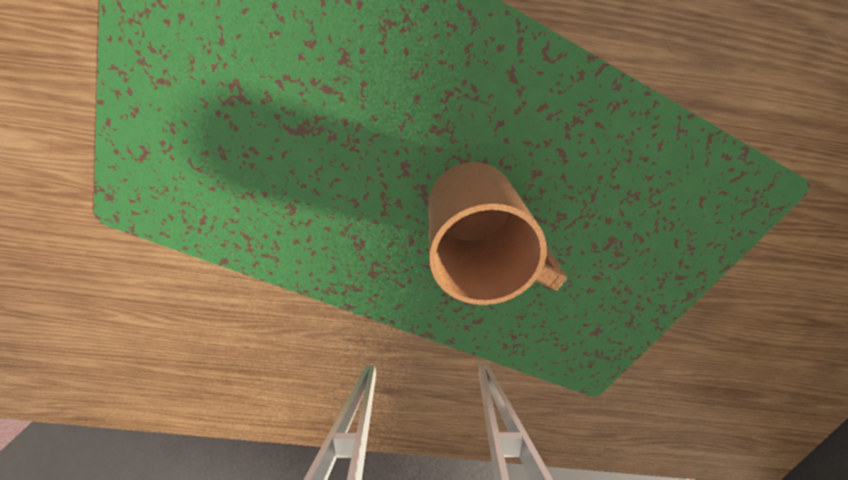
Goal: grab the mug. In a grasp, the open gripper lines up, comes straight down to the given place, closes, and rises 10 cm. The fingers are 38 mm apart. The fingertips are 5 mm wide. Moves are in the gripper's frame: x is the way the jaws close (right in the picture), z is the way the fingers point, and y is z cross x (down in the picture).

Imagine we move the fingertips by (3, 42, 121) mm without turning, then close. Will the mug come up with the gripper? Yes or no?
No

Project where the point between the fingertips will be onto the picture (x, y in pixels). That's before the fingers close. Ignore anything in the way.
(430, 279)

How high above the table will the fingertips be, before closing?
65 mm
